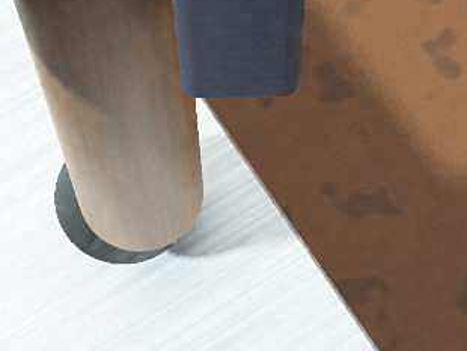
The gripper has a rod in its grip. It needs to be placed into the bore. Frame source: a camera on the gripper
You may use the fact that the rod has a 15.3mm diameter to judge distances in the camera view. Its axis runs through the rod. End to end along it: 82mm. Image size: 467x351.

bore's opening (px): (124, 195)
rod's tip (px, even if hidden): (141, 195)
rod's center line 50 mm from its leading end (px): (107, 25)
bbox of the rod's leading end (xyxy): [96, 151, 187, 239]
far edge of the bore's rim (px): (110, 130)
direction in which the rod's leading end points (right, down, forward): [0.09, 0.45, 0.89]
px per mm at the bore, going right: 7.9
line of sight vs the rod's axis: 19°
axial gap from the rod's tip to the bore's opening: 6 mm
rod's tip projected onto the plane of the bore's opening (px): (144, 210)
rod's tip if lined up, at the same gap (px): (120, 179)

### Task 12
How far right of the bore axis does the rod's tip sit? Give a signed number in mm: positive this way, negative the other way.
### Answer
2

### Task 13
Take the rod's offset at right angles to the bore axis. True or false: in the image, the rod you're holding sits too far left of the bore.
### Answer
False

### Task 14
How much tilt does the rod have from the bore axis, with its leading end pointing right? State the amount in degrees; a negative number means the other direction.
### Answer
0

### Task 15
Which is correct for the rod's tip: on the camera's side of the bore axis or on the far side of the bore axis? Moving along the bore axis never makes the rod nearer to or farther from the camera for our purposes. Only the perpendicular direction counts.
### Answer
camera's side

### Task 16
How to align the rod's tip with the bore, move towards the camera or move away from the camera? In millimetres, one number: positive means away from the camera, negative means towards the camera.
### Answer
3
